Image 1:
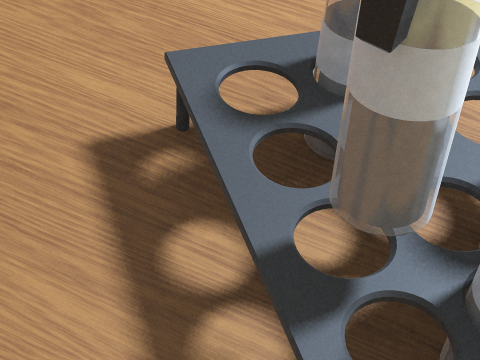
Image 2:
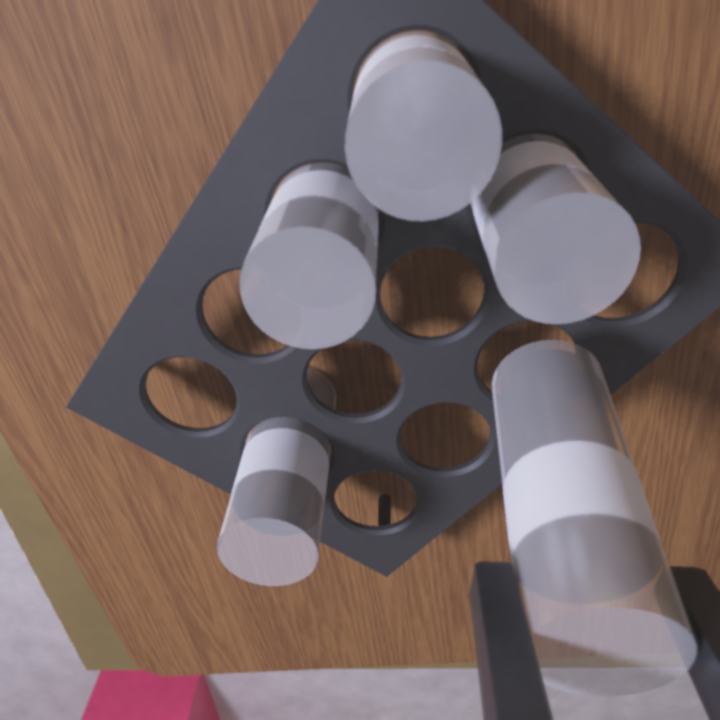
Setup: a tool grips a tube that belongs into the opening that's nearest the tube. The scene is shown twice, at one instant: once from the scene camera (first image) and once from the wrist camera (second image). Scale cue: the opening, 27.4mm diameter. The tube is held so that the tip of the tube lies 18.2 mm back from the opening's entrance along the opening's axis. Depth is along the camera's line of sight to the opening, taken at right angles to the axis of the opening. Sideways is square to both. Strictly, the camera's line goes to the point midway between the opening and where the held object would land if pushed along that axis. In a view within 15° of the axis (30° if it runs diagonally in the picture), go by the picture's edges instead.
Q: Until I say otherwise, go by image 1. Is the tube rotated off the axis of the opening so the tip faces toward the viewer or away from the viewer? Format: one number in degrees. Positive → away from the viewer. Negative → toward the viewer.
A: -4.4

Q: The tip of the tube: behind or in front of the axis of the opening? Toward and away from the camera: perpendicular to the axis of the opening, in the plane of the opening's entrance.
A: In front

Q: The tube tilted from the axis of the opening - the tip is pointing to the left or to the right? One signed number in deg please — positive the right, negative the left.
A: 2.4

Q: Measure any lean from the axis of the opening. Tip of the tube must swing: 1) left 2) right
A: 1
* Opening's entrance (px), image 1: (343, 236)
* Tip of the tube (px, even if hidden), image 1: (380, 203)
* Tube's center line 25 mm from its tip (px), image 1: (397, 123)
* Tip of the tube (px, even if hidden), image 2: (545, 381)
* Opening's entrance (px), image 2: (527, 366)
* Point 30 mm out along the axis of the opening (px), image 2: (550, 435)
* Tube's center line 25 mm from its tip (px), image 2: (561, 453)
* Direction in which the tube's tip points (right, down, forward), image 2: [0.10, -0.59, 0.80]
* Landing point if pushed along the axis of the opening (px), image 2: (531, 343)
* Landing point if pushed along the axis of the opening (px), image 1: (367, 249)

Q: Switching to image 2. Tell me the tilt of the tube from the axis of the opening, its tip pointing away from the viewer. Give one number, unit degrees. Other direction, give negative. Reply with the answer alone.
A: -1.9

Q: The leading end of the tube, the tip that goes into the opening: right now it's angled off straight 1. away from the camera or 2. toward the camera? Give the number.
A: 2
